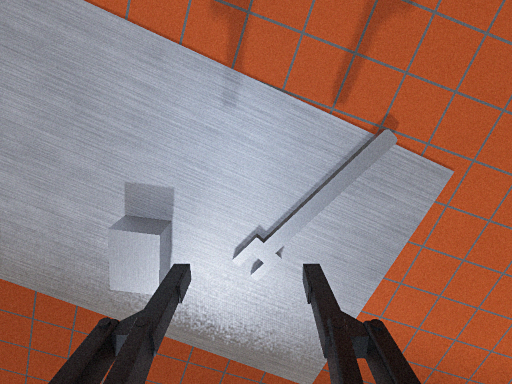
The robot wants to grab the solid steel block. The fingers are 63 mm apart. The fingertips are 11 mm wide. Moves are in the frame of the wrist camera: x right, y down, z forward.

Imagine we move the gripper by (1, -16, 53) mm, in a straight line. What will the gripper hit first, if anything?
Nothing

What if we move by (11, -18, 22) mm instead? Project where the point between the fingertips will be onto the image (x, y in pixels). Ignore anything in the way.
(263, 233)

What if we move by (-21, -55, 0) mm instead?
(209, 173)
